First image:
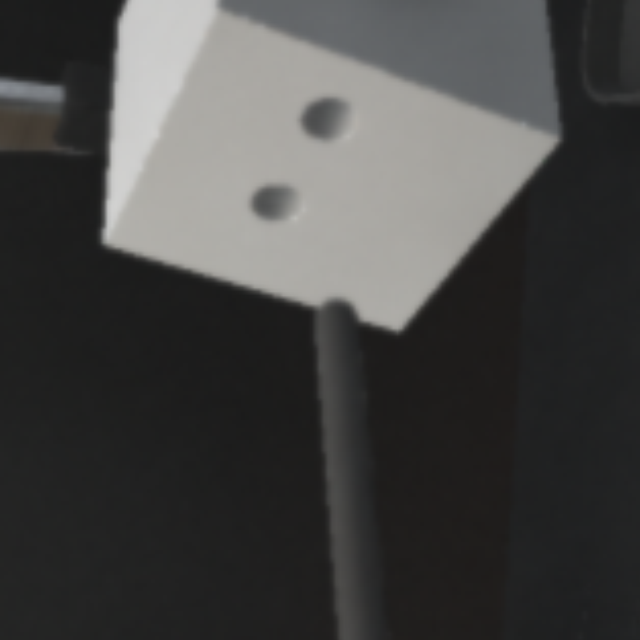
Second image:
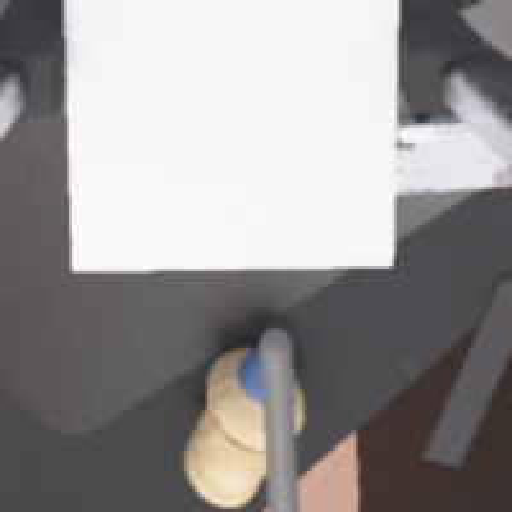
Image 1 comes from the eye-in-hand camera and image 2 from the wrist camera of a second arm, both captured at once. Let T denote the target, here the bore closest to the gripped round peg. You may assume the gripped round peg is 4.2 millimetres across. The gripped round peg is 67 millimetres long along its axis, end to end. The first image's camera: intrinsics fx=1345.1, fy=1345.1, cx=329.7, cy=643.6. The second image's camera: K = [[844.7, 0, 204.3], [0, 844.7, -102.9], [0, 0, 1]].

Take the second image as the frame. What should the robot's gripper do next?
Tilt the gripped round peg's rear end 2.6 degrees left and 2.1 degrees closer to the camera, pivoting on its leading end. Shift the gripped round peg 3.6 mm right and 1.6 mm closer to the camera. Then push it straight in.
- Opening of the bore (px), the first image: (329, 120)
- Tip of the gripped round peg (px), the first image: (335, 303)
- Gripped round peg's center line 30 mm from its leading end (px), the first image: (358, 577)
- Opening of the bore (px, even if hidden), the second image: (304, 199)
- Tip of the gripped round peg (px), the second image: (274, 332)
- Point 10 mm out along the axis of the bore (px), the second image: (303, 273)
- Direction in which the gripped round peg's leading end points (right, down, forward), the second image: [-0.06, -0.98, -0.17]
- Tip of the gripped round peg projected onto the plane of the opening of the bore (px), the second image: (275, 192)
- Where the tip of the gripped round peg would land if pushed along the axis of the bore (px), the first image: (332, 150)

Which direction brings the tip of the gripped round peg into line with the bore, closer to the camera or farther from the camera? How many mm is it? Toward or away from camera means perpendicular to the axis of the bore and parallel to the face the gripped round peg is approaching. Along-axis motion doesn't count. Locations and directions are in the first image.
Closer, 3.9 mm

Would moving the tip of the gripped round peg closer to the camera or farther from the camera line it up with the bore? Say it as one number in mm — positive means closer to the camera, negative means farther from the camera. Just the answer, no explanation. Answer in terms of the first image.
3.9
